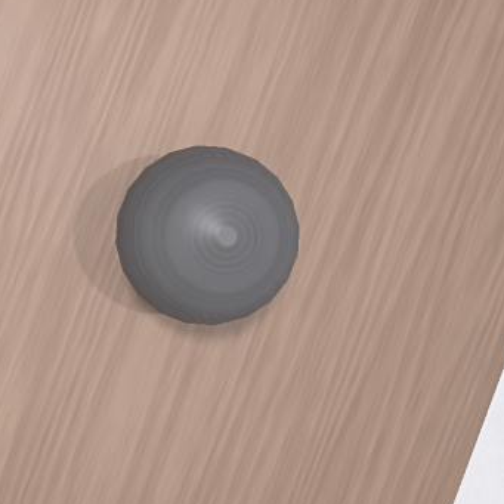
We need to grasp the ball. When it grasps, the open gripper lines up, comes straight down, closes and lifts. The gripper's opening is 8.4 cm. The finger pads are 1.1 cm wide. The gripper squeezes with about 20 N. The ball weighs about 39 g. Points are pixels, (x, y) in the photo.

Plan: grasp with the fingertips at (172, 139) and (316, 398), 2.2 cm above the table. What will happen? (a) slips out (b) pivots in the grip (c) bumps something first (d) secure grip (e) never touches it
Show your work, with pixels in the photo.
Way in: clear.
The fingers overlap it by 2.7 cm from their tips.
Width at the pads: 4.9 cm
Once gripped, the pads press on it head-on.
Weight: about 39 g
Center of mass: (204, 235), 0.6 cm horizontally from the middle of where it's gripped
The pads can hold that.
Answer: d
